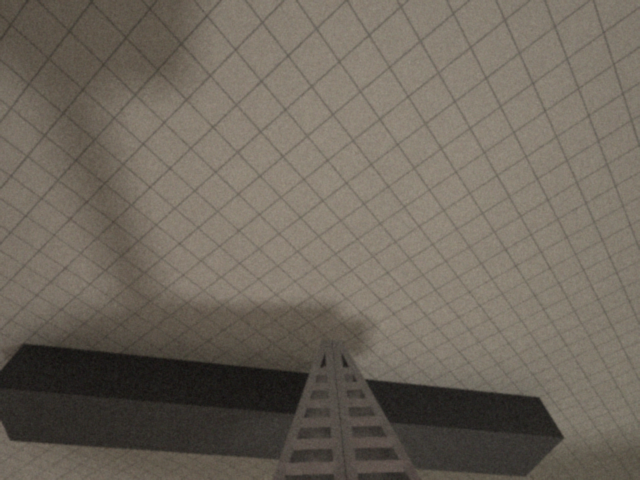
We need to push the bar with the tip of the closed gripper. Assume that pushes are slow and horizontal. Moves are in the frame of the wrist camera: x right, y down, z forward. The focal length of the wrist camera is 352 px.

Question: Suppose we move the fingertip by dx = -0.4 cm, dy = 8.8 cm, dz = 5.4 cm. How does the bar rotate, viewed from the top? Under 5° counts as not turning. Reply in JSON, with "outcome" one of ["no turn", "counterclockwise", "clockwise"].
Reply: {"outcome": "clockwise"}

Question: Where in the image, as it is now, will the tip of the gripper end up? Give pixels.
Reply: [321, 474]

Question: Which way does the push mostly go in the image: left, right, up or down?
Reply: down

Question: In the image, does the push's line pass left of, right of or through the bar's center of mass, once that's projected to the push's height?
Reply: Right of it

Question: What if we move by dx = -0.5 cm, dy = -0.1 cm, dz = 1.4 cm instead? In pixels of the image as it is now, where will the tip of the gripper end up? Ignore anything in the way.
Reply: [319, 331]

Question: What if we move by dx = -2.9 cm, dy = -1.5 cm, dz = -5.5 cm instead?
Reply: [217, 347]

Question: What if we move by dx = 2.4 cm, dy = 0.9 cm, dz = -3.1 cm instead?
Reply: [412, 402]
